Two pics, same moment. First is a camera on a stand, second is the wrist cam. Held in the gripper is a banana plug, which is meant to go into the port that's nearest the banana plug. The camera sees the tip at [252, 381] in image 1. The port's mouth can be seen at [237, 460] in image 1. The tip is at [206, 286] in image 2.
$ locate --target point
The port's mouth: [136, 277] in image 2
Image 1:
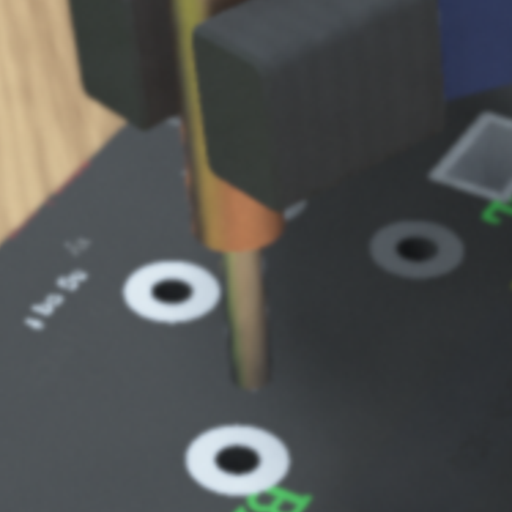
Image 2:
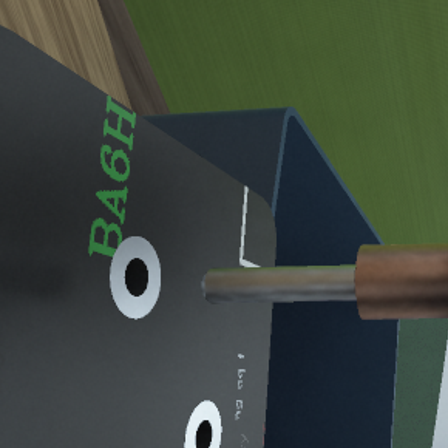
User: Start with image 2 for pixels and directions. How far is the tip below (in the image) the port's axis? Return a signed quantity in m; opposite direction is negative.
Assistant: 0.0012
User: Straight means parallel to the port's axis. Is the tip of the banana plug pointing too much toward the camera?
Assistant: Yes
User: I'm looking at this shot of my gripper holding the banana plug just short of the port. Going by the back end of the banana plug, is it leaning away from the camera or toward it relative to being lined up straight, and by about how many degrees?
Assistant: Away from the camera, 5.5°
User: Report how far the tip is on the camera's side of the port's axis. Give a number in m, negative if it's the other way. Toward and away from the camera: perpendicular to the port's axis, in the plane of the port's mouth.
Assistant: 0.0009
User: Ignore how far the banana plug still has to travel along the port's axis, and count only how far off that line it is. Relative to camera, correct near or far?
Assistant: Far
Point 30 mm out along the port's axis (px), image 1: [243, 208]
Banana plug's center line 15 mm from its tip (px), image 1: [240, 251]
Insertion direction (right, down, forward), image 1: [0.02, 0.75, 0.67]
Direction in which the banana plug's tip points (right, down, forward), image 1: [0.11, 0.77, 0.63]
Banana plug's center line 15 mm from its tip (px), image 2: [336, 283]
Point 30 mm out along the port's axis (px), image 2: [385, 270]
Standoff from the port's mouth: 0.0093 m
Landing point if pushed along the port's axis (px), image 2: [132, 287]
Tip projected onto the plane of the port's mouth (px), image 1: [250, 454]
